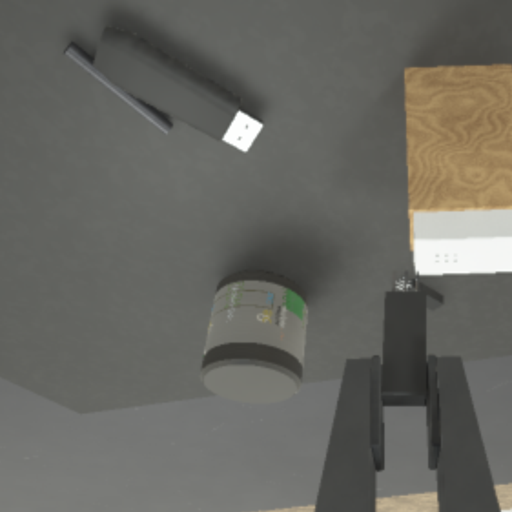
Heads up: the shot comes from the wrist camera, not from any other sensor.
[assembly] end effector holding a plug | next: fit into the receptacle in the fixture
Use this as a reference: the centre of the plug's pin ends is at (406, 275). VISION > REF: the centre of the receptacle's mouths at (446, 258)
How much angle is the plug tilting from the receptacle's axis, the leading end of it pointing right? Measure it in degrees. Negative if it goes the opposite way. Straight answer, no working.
2

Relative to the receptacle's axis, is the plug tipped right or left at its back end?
Left

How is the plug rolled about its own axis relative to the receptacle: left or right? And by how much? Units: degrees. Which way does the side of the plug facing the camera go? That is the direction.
Can't tell exactly from this view: probably between 17° left and 15° right. A closer look or another angle would help.

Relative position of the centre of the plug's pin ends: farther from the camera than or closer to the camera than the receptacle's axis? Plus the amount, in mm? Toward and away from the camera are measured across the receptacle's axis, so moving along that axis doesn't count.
Closer, 22.1 mm

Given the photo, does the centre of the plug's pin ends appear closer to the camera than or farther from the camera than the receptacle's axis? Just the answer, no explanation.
Closer

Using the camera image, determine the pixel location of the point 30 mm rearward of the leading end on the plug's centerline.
(404, 398)

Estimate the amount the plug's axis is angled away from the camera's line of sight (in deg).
52°

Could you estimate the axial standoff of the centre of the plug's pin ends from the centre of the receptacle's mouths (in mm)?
22.1 mm

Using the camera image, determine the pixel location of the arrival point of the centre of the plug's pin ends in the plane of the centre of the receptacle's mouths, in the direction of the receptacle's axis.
(404, 202)
